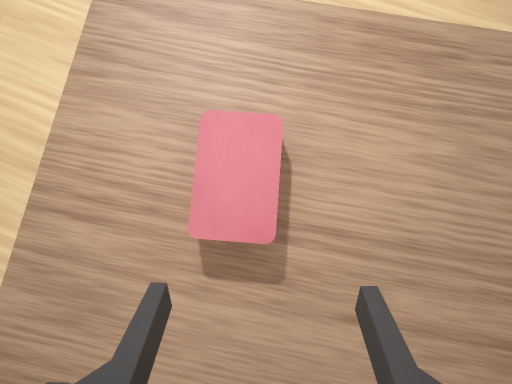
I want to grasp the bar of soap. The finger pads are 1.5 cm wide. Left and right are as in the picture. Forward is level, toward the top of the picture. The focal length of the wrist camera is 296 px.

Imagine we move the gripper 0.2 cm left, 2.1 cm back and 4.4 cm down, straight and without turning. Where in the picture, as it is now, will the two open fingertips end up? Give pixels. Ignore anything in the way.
(189, 320) and (330, 323)

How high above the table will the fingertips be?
3.0 cm

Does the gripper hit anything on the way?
No.
